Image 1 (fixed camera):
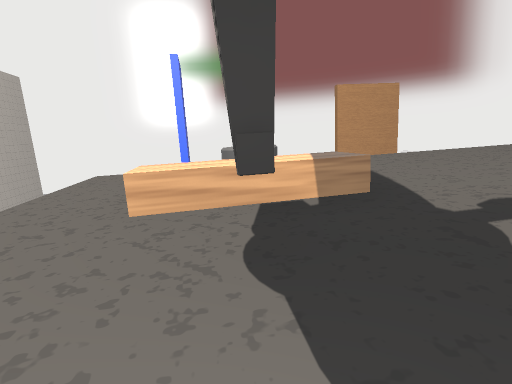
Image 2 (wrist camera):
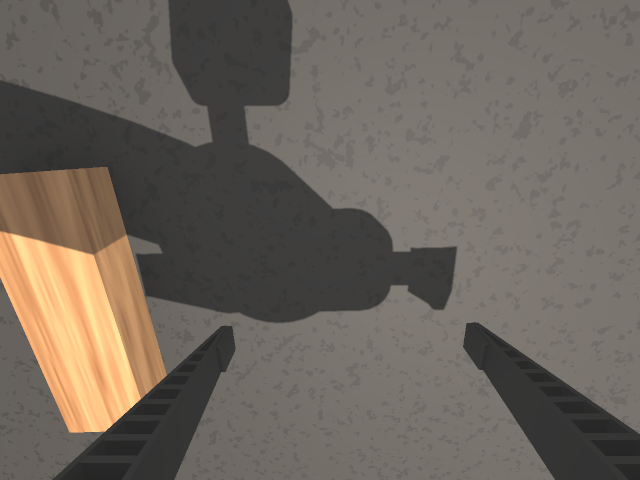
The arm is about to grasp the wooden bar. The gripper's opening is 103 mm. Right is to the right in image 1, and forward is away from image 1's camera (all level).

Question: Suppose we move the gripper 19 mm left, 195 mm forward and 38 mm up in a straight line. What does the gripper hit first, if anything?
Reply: Nothing
